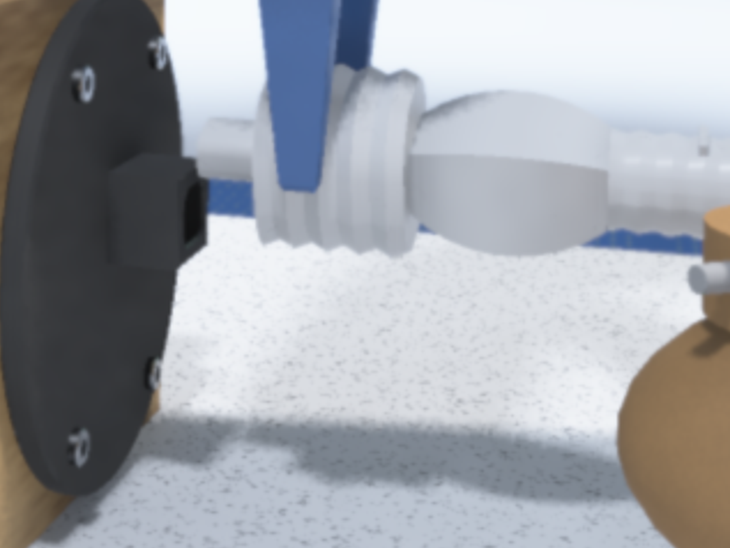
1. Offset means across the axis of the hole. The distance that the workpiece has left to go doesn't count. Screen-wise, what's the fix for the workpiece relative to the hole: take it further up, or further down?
Take it further down on the screen.

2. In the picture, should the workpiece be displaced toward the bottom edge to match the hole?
Yes
